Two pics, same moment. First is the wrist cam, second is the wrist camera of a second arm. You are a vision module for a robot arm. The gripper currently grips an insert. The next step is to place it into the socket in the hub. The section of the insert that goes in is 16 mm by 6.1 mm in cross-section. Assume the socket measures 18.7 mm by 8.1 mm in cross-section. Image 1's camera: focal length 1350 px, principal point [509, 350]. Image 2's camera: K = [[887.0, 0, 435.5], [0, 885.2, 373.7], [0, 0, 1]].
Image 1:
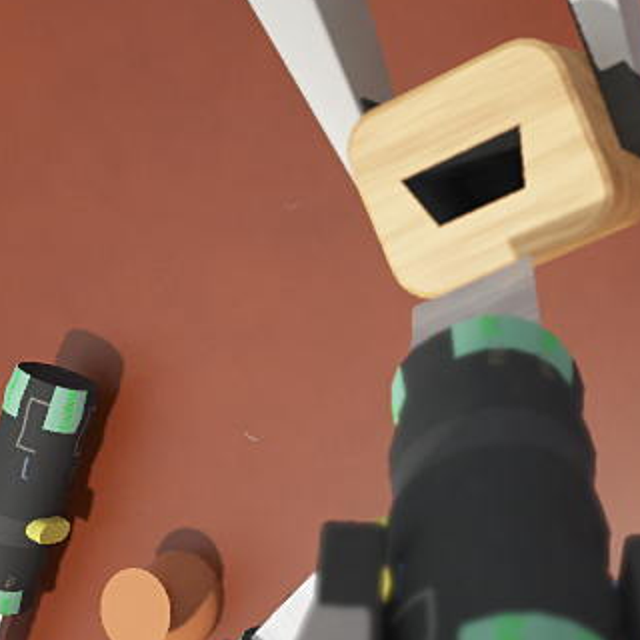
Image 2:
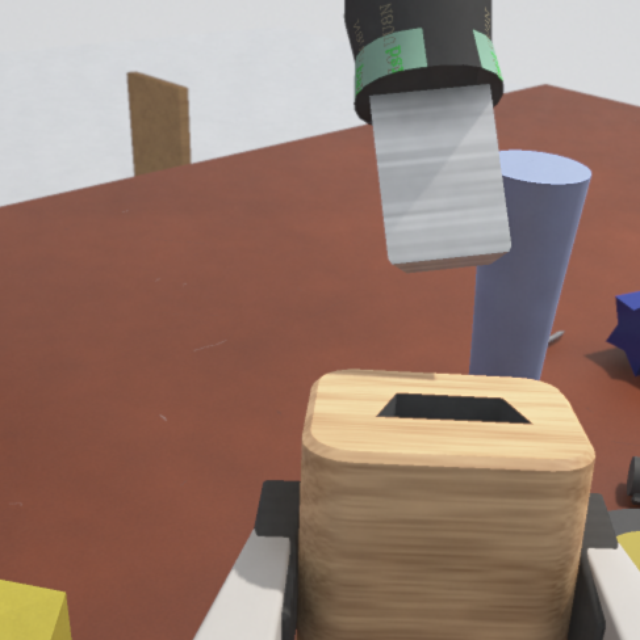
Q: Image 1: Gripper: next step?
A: Tilt the insert's back end 25° up in the image and 17° away from the camera, pivoting on its tip. Shift the insert 15 mm up in the image and 4 mm away from the camera. Then guide it straight in.
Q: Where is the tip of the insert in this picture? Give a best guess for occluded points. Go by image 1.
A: [482, 299]
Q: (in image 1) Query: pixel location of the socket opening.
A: [470, 180]
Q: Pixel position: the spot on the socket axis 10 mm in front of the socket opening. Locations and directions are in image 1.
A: [443, 182]
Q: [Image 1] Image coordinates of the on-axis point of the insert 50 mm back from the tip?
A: [498, 556]
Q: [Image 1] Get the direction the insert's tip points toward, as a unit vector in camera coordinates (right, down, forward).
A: [-0.05, -0.50, 0.87]
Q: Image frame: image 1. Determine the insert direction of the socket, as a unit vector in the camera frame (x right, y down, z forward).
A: [0.31, -0.14, 0.94]
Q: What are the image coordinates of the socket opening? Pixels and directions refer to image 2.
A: [452, 407]
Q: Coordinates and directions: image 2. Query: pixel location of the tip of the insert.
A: [449, 263]
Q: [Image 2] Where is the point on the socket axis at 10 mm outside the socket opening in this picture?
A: [459, 329]
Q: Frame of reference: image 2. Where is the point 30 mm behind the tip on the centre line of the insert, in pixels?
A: [423, 51]
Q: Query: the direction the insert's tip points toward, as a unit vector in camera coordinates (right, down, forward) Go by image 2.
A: [0.12, 0.98, -0.13]
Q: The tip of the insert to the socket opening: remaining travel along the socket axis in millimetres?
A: 14 mm
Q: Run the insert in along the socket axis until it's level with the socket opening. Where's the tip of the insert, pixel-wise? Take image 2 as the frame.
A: [441, 364]
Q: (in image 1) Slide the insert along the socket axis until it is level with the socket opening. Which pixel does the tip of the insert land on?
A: [517, 288]
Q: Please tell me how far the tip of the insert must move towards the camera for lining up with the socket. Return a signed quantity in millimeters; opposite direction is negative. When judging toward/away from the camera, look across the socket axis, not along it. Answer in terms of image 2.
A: 15
